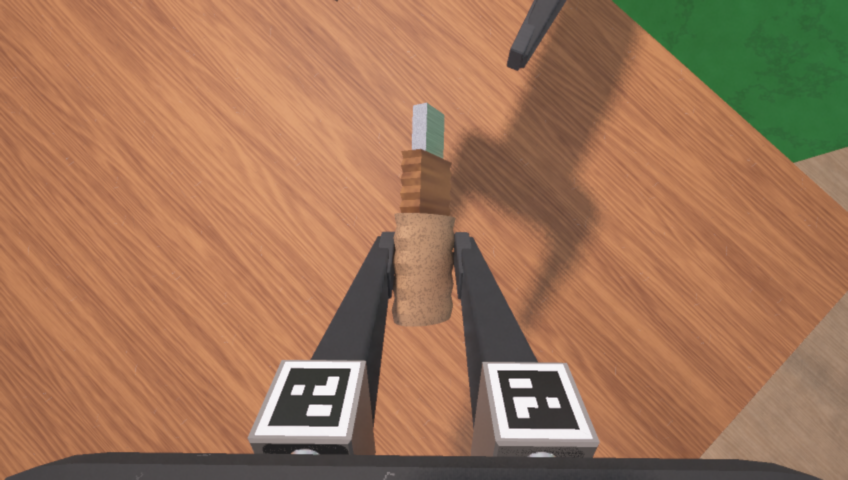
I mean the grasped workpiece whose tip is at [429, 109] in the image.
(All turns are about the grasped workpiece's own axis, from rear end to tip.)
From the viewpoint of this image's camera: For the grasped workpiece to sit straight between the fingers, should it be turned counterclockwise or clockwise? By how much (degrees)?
clockwise, 30.6°
